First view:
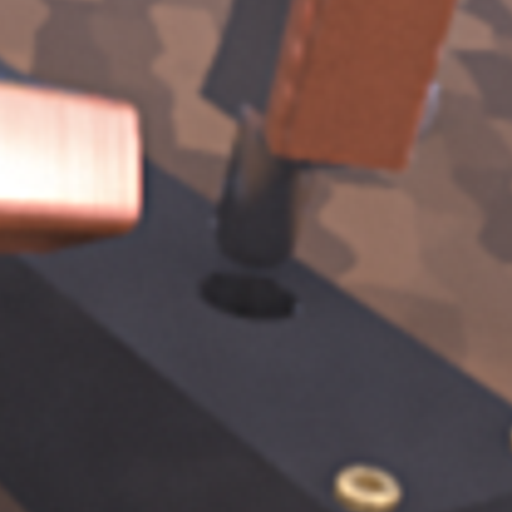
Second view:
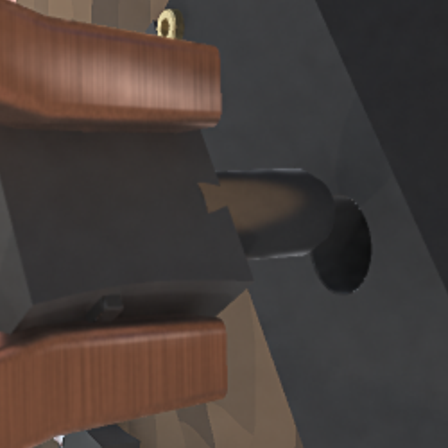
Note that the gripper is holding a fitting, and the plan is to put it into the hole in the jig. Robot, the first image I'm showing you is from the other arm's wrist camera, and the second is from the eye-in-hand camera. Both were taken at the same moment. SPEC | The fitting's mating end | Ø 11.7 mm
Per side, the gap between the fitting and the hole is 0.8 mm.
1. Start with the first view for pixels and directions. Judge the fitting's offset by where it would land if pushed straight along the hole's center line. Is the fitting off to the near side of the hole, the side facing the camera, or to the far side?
far
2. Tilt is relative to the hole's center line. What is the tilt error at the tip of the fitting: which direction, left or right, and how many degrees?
Left, 2°
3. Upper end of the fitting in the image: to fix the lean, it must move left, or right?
left
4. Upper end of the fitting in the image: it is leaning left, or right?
right
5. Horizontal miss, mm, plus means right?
-1.0 mm
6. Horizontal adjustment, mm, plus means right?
1.0 mm
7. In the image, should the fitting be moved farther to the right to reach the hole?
Yes
